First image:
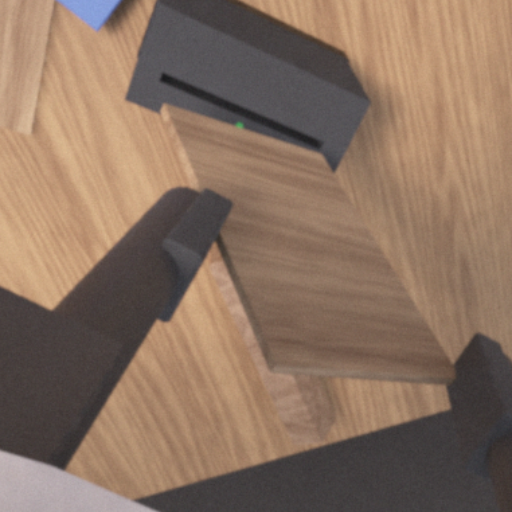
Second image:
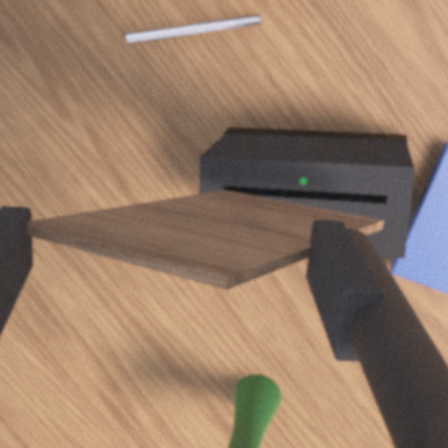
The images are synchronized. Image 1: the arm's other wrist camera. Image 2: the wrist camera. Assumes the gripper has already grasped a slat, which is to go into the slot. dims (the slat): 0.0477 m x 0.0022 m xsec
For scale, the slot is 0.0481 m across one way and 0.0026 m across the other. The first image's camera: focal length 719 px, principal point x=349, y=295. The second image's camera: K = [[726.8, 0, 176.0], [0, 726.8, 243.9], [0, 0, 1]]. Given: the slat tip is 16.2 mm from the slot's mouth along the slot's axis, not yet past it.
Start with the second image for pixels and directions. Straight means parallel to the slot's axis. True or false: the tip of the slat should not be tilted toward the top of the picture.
False

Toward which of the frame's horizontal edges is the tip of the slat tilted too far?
Toward the bottom edge

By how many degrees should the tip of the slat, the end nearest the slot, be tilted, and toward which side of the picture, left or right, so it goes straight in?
20° to the left

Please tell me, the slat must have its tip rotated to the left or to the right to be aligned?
To the left.

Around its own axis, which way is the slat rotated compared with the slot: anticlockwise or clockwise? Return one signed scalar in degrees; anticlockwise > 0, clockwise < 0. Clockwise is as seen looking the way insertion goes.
-3

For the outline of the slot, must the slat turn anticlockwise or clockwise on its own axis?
Anticlockwise

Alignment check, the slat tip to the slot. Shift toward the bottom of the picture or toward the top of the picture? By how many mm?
0.1 mm down
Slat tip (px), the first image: x=247, y=133
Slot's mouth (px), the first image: x=245, y=112
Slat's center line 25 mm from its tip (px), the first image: x=278, y=193
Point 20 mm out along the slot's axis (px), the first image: x=248, y=138
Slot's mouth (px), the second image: x=302, y=194
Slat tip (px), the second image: x=298, y=208
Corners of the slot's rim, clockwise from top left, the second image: x=222, y=185, x=387, y=195, x=386, y=204, x=222, y=193
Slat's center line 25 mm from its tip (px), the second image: x=256, y=218
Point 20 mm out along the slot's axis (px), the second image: x=296, y=212
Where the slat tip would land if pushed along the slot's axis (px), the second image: x=302, y=194
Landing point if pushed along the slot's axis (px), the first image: x=244, y=113

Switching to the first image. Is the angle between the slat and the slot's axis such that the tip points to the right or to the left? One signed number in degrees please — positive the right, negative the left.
-14

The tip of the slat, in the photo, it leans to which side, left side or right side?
left
